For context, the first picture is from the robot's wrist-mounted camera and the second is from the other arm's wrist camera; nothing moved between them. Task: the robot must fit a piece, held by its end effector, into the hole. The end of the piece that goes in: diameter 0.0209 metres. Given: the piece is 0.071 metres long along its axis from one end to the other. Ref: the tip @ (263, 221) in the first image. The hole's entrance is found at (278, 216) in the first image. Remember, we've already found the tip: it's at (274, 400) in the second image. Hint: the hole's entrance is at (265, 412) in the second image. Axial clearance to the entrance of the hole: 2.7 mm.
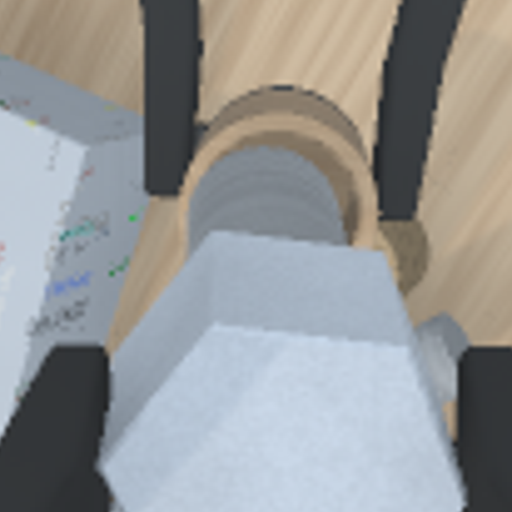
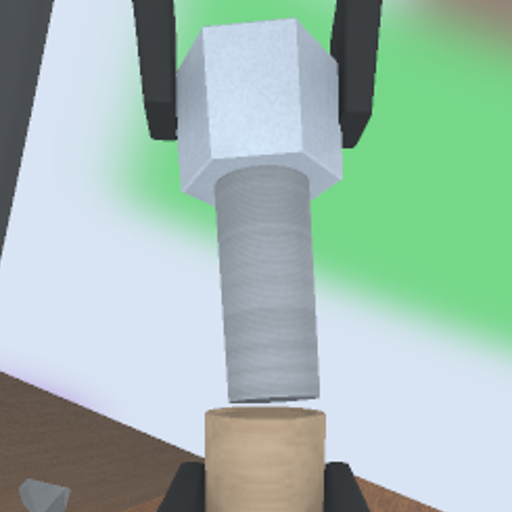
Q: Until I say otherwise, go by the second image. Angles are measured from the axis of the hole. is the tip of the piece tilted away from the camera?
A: no
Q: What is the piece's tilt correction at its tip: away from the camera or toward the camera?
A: The tip needs 8° away from the camera.
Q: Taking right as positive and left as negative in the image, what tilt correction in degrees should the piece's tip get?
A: -4°
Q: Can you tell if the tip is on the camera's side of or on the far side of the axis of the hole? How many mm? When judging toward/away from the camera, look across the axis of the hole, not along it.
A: far side, 0.4 mm
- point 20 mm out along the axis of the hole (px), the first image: (276, 248)
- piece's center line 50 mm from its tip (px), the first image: (278, 387)
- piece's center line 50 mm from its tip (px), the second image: (260, 170)
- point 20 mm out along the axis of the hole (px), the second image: (266, 320)
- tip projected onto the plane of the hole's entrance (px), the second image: (274, 411)
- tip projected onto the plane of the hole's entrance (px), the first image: (264, 217)
